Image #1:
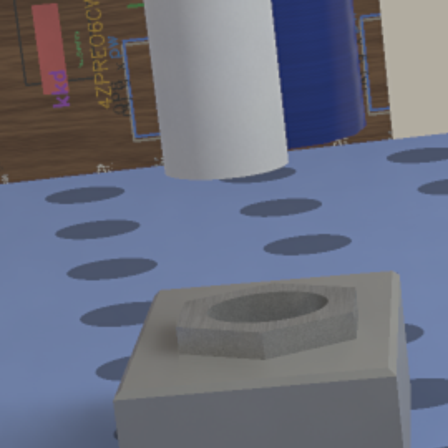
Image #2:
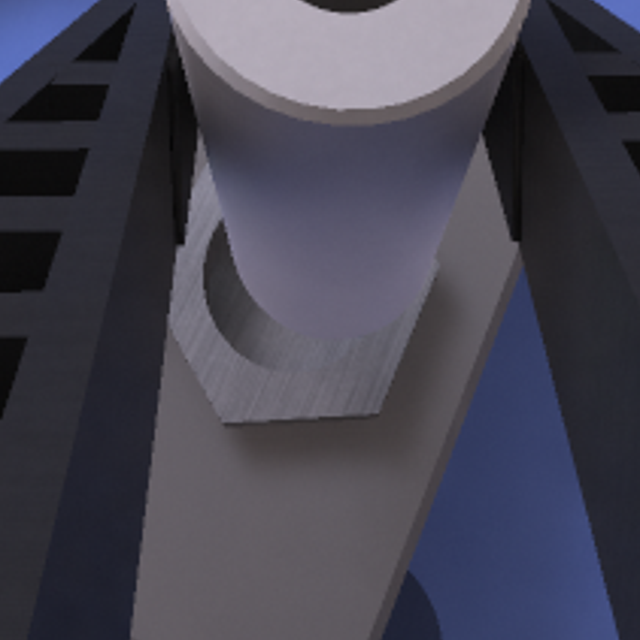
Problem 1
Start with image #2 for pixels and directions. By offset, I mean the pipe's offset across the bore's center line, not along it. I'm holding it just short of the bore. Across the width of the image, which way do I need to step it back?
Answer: To the left.

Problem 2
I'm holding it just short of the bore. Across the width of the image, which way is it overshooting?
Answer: To the right.
